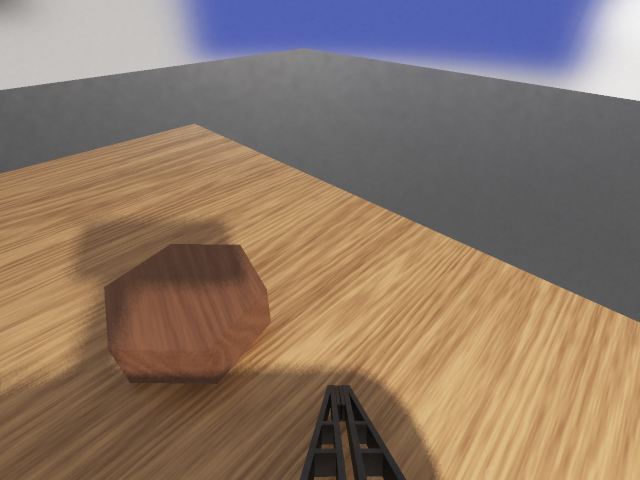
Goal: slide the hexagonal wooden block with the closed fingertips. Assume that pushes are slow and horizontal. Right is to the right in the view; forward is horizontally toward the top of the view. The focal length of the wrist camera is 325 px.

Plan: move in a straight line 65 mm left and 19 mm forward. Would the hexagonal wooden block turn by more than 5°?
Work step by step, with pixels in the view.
The push goes from (338, 392) to (199, 352).
In the view, it goes mostly left.
The center of mass is at (191, 305). Projected to the push's height, it's at (193, 310).
The push's line passes below the center of mass.
Pushing left, below the center of mass, turns it clockwise.
Answer: Yes

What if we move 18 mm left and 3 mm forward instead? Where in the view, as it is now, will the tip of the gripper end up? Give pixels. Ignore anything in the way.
(296, 385)

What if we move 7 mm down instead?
(337, 400)

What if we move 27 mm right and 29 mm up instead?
(414, 354)

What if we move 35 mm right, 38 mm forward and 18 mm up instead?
(407, 298)

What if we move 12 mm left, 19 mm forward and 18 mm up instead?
(310, 330)

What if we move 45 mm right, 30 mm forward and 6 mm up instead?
(428, 327)

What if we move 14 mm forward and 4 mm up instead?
(337, 359)
